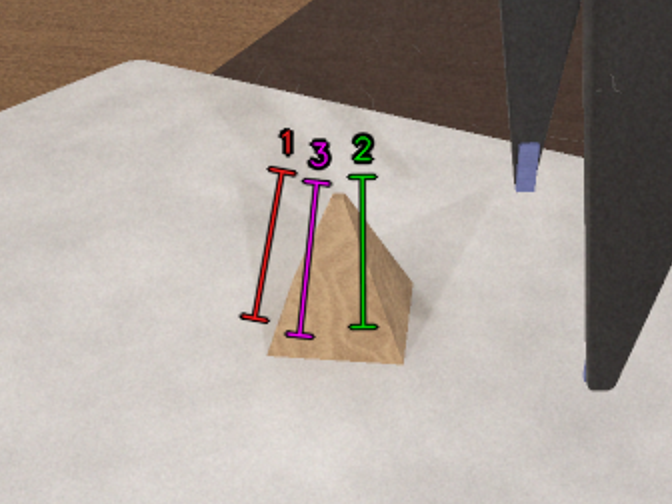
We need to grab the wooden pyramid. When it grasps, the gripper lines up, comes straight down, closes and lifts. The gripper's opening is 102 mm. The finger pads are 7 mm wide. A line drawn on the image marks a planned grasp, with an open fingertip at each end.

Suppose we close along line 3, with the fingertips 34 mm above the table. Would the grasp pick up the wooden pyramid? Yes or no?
Yes
